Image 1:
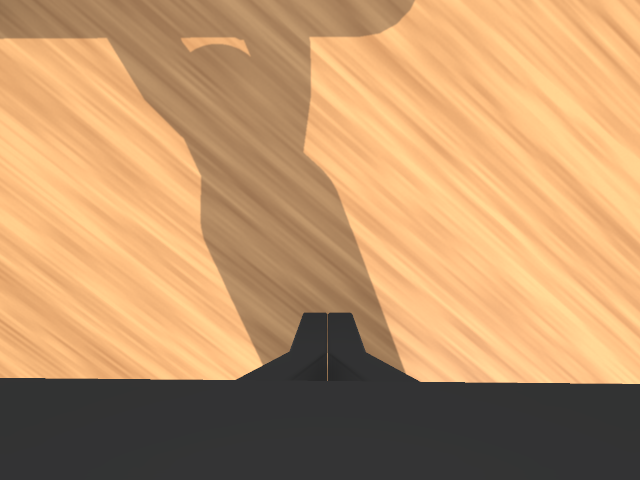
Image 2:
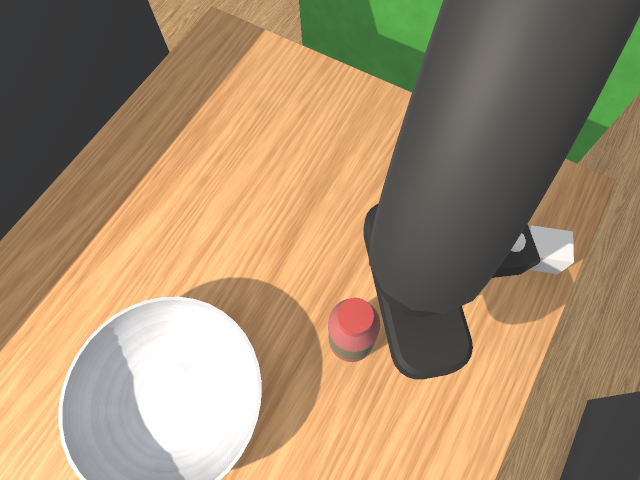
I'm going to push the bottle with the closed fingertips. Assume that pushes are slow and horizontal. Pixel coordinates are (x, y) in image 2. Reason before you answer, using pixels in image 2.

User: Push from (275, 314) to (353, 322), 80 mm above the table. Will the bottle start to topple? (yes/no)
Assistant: Center of mass: (353, 329)
The push is 80 mm up, and the edge of the base is 21 mm past the center of mass.
Tipping takes table friction over about 0.3, and most tables have more.
Answer: yes
